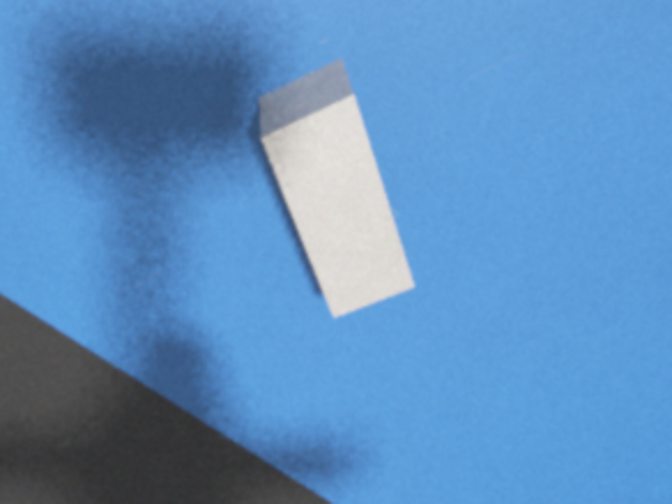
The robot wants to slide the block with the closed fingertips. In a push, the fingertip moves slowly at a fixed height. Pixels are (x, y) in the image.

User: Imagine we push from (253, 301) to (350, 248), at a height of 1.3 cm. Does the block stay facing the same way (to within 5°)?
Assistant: No
